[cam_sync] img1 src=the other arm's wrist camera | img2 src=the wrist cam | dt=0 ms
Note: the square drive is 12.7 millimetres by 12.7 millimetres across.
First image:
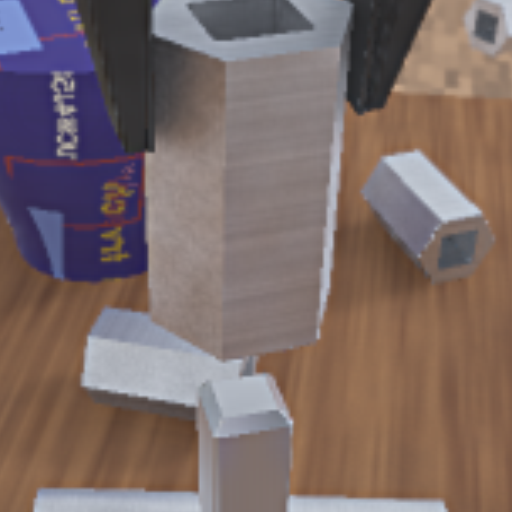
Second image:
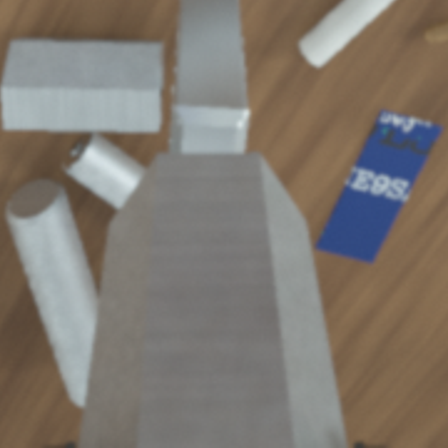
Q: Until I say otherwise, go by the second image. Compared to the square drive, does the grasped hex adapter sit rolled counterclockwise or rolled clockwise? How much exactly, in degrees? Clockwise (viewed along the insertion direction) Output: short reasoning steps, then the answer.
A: Across its leading end, its midline runs from [115, 222] to [299, 219]
Matched to the square drive, that would run from [115, 216] to [299, 224]
So it's rolled about 4° counterclockwise
Answer: 4° counterclockwise

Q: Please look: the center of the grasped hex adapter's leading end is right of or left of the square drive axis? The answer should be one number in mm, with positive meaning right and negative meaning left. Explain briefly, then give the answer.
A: Leading end at [208, 220], square drive at [207, 147]
Gap along the axis ≈ 16.3 mm
Pushed straight on, it lands at [207, 139]
Its miss has a component of 0.1 px left
Scale that way ≈ 6.05 px/mm
Offset = 0.1 / 6.05 = 0.0 mm
Answer: 0.0

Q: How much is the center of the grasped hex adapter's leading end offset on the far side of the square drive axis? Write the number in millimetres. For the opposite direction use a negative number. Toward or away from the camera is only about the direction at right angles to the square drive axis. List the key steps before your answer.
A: The second image: leading end at [208, 220], square drive at [207, 147]
The first image: leading end at [241, 305], square drive at [244, 395]
Let g be the gap along the axis, d the offset away from the second image's camera, and s the offset to the right in the second image
s ≈ 0.0 mm
In the second image it looks 9.6 mm out along the axis: 0.66 g + 0.75 d = 9.6
In the first image it looks 13.3 mm out along the axis: 0.75 g - 0.62 d + 0.22 s = 13.3
Solving: g = 16.4 mm, d = -1.6 mm
Answer: -1.6

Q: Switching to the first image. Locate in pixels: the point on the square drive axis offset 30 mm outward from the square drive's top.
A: [246, 232]

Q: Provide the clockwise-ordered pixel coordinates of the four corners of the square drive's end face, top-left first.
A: [203, 379], [267, 369], [285, 412], [219, 423]

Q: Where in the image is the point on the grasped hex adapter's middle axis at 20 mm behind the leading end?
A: [244, 186]

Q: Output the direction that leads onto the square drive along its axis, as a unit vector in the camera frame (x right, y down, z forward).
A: [0.02, 0.79, 0.62]

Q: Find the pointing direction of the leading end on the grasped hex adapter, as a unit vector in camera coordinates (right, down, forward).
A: [0.01, 0.79, 0.61]

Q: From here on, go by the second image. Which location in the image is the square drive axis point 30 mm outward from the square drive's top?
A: [208, 320]

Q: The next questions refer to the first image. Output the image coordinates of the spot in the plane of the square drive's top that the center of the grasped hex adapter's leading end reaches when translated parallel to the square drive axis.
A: [240, 389]
